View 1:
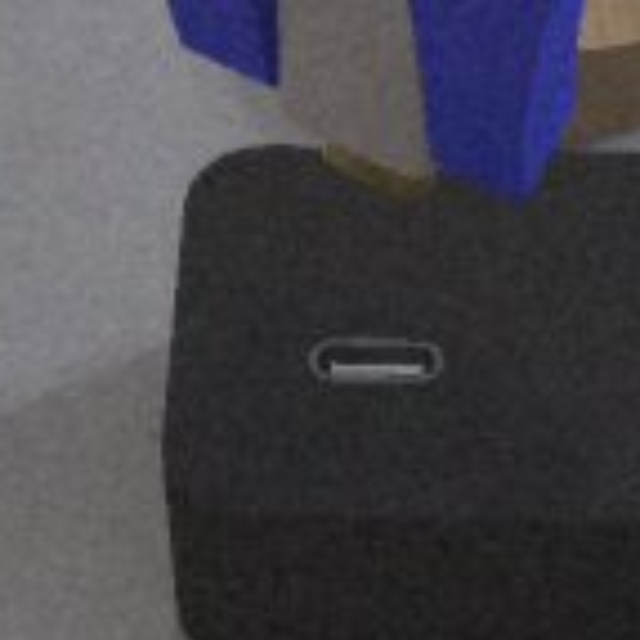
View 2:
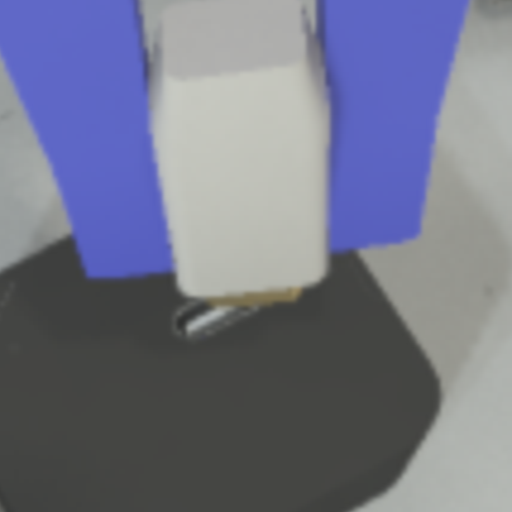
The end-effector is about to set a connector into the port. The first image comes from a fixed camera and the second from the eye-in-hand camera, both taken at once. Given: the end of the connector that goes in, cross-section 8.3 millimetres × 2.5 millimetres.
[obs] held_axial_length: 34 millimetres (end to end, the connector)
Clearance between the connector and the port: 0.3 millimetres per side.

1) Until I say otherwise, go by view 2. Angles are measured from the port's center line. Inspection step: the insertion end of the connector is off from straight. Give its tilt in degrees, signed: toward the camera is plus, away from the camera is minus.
6°
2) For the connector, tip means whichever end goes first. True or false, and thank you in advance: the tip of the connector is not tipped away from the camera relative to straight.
True
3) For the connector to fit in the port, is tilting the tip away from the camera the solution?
Yes
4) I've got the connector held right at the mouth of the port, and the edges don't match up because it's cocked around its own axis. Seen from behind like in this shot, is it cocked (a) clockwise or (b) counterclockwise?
a
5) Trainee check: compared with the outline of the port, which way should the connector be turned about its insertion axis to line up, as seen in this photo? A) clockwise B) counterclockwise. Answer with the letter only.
B
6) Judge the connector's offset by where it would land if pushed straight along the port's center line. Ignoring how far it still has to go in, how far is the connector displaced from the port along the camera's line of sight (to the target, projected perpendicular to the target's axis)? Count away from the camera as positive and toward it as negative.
-4.0 mm
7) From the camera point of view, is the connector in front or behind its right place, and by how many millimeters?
In front, 4.0 mm
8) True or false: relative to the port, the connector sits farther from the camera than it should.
False
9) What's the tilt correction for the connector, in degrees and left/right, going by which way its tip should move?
7° left
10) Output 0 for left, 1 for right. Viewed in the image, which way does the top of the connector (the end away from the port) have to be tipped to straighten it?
1
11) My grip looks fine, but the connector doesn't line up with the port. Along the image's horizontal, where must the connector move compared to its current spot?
To the left of it.
